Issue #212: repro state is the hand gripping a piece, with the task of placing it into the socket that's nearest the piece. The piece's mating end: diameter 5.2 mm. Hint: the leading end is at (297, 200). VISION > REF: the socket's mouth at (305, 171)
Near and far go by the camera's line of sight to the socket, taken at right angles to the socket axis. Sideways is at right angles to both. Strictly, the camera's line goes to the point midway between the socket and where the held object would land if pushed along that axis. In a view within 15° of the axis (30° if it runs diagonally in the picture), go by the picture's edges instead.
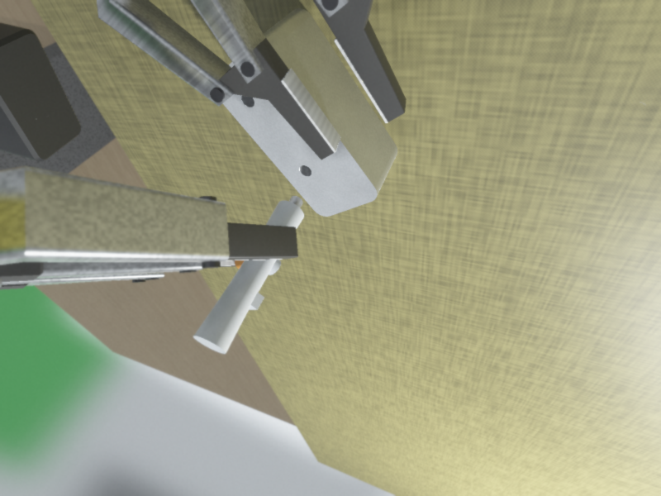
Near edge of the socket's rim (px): (308, 167)
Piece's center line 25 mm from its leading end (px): (267, 249)
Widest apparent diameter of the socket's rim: 13 px
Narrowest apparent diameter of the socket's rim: 9 px
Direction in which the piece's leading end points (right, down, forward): [0.39, -0.78, 0.49]
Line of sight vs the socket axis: 46°
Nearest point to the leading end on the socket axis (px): (285, 199)
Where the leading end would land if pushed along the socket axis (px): (316, 171)
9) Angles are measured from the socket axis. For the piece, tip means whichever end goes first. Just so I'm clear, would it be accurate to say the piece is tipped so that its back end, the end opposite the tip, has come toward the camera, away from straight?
No
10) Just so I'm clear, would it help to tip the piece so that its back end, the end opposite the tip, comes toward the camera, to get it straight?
Yes
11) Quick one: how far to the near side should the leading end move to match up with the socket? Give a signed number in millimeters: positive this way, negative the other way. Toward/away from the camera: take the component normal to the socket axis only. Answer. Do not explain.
-3.7
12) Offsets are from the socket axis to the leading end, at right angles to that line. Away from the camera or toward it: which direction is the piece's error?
Toward the camera.
